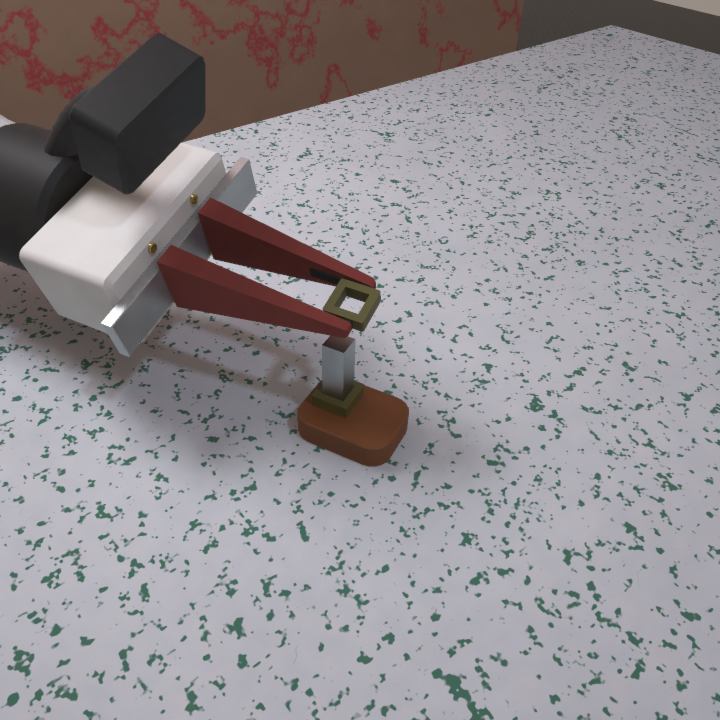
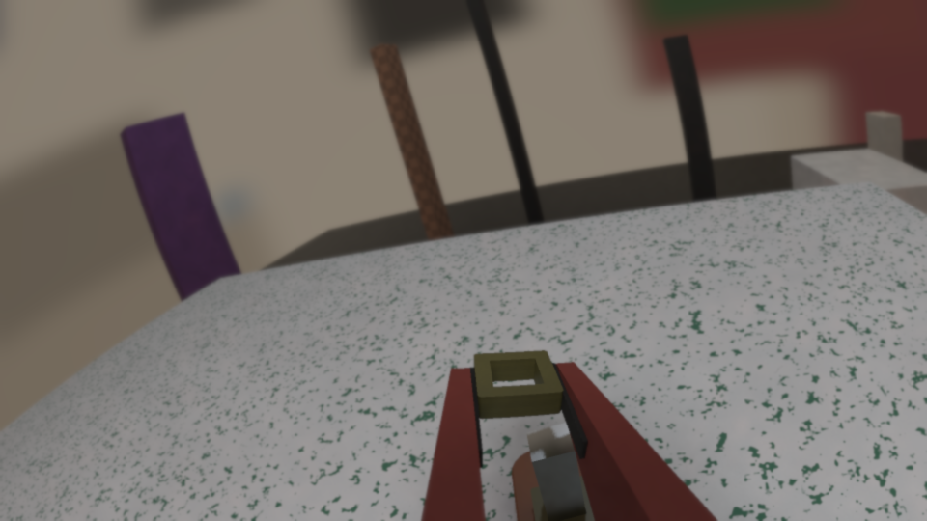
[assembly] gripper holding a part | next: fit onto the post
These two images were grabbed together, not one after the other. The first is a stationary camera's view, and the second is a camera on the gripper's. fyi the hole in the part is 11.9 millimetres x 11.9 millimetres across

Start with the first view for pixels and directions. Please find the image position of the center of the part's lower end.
[352, 309]

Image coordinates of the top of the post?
[338, 342]

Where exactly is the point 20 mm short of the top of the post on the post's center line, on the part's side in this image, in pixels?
[339, 307]

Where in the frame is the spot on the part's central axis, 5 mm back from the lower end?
[352, 302]

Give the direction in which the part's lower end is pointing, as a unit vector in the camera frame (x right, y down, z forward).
[0.05, 0.56, 0.83]

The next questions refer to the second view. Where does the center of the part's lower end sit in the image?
[514, 393]

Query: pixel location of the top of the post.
[549, 441]

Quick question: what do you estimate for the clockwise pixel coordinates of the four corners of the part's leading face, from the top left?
[473, 374], [545, 371], [561, 414], [477, 420]

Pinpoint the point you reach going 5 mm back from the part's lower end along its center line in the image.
[515, 377]

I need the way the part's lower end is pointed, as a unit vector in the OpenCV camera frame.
[0.02, 0.95, 0.30]

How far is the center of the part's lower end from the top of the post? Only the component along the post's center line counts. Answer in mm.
16.2 mm

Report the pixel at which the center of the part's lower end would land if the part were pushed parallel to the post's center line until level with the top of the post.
[527, 437]

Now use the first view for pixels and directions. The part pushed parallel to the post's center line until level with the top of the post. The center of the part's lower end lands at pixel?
[351, 337]

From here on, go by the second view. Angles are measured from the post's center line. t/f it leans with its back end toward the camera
false

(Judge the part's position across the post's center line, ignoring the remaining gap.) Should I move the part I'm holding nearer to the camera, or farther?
I should move it nearer.

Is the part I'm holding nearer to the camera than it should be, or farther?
It's farther than it should be.

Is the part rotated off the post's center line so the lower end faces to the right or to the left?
left

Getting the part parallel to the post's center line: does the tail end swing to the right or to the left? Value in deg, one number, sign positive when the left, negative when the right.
15

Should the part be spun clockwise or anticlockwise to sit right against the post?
clockwise

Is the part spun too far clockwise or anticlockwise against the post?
anticlockwise

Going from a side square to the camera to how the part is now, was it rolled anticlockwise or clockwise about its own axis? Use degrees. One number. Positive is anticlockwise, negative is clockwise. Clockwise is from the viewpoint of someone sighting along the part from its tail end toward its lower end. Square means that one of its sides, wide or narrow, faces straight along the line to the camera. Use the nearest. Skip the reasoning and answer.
9
